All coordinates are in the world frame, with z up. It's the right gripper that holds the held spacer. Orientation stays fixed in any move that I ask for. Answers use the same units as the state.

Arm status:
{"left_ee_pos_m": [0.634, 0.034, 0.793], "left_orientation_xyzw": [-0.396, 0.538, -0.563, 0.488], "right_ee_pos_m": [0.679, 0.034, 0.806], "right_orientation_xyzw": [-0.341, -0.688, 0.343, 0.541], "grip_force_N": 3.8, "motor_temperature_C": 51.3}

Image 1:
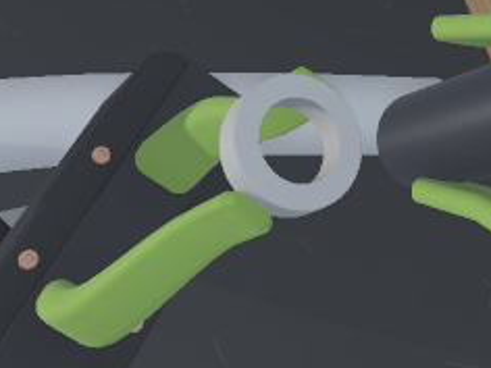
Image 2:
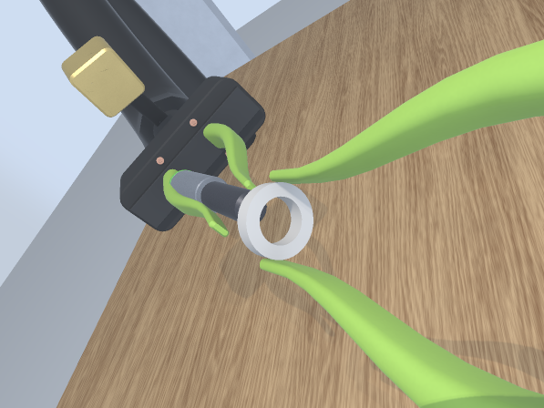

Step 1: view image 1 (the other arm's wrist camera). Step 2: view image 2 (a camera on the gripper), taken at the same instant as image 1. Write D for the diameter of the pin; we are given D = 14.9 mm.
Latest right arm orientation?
[-0.341, -0.688, 0.343, 0.541]
